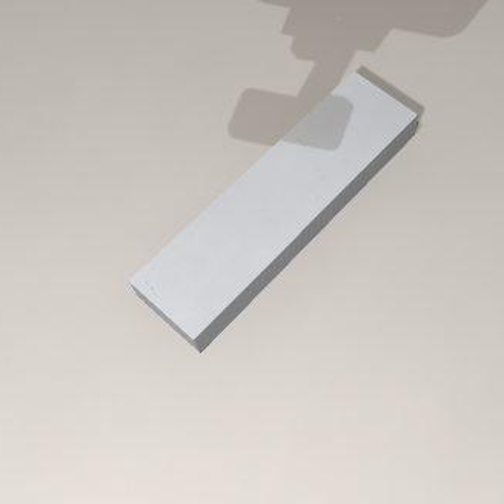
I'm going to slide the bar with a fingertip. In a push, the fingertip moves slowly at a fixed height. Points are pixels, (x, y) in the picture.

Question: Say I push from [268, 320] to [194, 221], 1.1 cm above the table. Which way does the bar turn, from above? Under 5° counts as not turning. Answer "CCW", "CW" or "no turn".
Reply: CW
